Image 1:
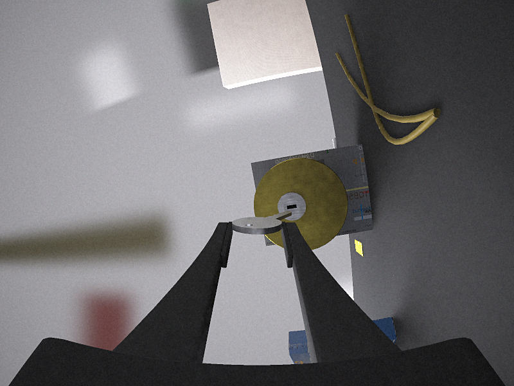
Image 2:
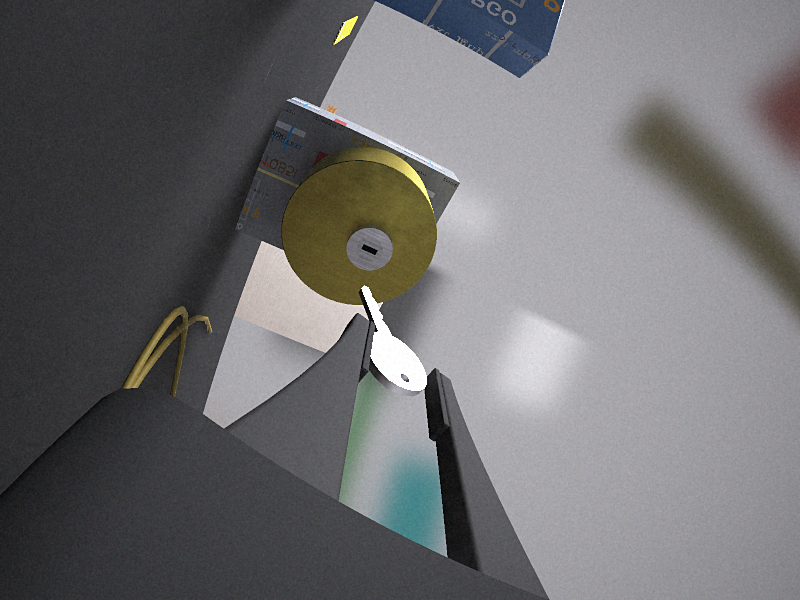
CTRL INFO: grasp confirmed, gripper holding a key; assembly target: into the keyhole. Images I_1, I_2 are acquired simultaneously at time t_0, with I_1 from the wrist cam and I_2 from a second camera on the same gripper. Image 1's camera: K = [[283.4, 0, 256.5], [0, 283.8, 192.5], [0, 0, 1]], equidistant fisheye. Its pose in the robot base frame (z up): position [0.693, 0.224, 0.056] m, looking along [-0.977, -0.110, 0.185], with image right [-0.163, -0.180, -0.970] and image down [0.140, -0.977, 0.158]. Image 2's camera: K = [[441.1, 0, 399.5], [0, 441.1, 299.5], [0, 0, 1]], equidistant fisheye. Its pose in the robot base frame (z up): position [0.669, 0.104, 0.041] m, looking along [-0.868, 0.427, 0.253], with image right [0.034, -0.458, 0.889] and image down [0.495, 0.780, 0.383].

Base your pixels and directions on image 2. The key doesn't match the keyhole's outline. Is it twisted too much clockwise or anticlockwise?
clockwise
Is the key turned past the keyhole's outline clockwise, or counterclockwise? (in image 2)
clockwise
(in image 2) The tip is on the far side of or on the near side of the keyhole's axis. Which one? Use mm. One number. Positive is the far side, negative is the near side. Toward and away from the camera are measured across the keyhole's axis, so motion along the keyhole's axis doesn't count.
3
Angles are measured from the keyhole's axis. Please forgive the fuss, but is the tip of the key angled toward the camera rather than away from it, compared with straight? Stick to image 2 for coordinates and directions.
Yes
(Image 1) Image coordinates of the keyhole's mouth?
(291, 206)
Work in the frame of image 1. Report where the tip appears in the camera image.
(288, 212)
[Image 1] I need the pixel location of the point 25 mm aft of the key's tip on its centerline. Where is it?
(271, 219)
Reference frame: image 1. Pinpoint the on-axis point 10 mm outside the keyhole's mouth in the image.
(291, 209)
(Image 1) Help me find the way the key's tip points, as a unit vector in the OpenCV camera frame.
[0.51, -0.11, 0.85]
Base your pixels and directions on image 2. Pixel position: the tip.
(364, 288)
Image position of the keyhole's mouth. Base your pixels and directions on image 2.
(369, 249)
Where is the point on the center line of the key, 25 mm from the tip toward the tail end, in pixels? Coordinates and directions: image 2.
(381, 330)
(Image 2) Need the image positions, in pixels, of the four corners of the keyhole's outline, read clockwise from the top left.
(363, 243), (377, 250), (375, 255), (361, 248)
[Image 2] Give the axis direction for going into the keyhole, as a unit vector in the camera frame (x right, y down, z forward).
[-0.03, -0.50, 0.87]
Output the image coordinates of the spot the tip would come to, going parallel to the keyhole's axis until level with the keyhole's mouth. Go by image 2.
(367, 254)
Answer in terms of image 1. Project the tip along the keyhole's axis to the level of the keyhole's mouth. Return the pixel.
(291, 203)
